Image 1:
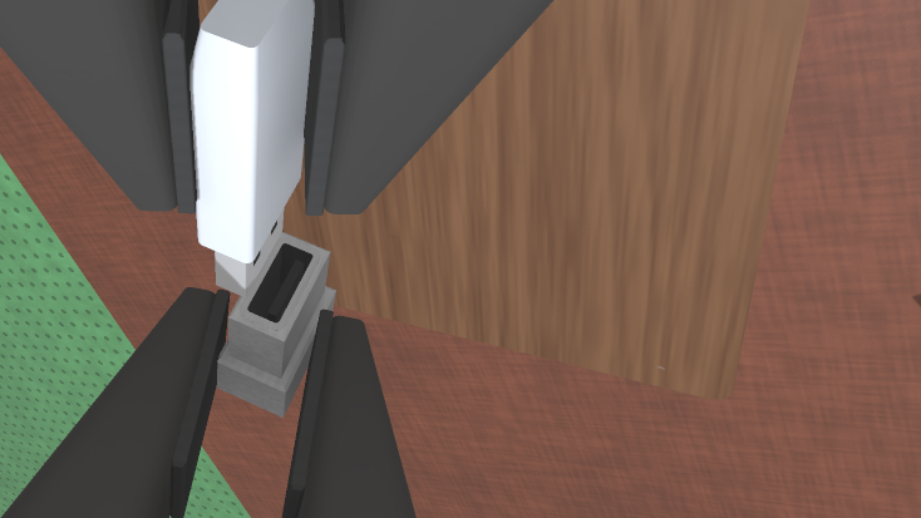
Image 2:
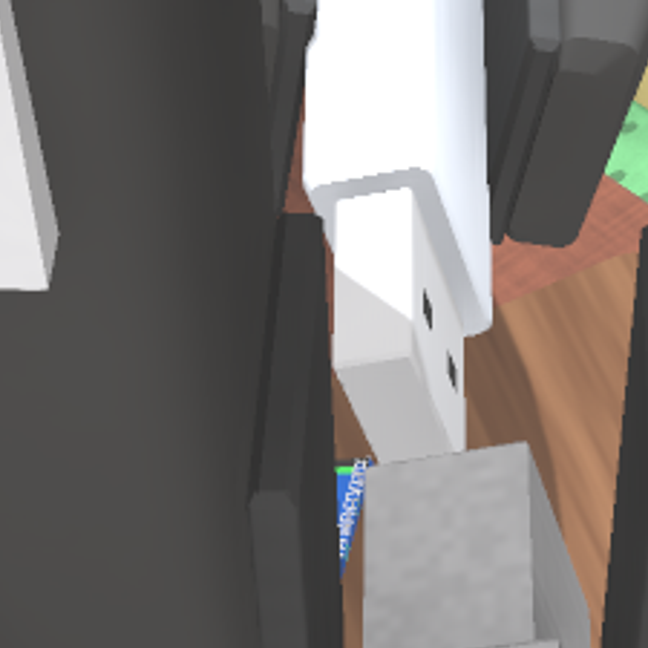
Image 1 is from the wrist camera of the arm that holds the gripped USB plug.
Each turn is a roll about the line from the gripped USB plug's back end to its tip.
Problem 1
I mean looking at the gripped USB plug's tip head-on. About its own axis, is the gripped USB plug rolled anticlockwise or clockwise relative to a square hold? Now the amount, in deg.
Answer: anticlockwise, 25 degrees
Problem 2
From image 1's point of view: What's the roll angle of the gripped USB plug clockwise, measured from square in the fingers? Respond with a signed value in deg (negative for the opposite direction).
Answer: 25
